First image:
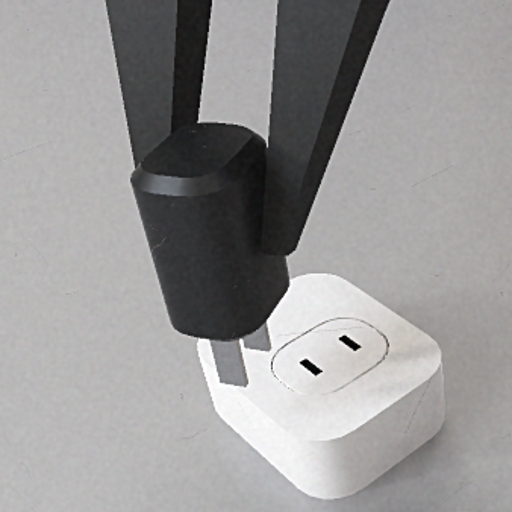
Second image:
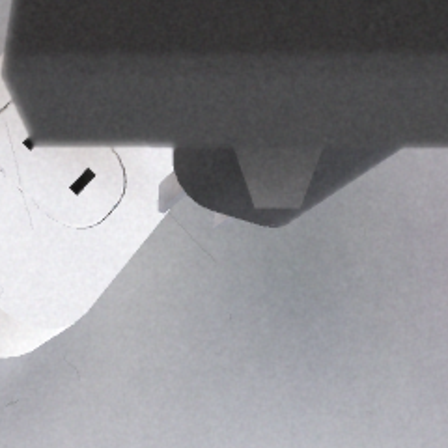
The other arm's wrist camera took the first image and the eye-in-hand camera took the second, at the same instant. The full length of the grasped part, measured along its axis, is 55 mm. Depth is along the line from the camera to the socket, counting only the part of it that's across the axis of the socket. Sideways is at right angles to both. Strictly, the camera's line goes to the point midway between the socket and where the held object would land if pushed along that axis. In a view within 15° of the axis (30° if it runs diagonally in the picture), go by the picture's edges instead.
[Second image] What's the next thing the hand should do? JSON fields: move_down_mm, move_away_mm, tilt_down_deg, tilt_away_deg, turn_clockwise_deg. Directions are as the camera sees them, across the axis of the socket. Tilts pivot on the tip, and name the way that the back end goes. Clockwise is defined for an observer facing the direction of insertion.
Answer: {"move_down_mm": -24.0, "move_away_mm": -5.8, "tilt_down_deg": 2, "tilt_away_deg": 2, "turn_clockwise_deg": 31}

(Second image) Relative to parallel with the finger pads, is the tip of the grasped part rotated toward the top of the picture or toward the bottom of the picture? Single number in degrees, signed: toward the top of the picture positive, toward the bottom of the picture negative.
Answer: 0
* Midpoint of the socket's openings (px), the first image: (330, 354)
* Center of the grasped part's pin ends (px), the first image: (246, 366)
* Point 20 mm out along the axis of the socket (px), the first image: (319, 293)
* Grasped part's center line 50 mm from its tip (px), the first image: (203, 171)
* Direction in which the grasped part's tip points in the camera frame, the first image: [0.01, 0.78, 0.62]
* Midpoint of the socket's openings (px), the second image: (59, 159)
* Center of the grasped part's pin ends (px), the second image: (189, 207)
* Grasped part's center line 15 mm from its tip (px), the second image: (227, 176)
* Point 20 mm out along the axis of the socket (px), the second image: (103, 114)
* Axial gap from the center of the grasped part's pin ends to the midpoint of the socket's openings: 14.6 mm
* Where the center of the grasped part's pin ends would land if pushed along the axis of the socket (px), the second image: (153, 233)
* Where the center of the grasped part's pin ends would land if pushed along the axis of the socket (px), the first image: (258, 410)

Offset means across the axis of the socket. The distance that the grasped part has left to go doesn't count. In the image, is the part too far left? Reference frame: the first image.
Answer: Yes
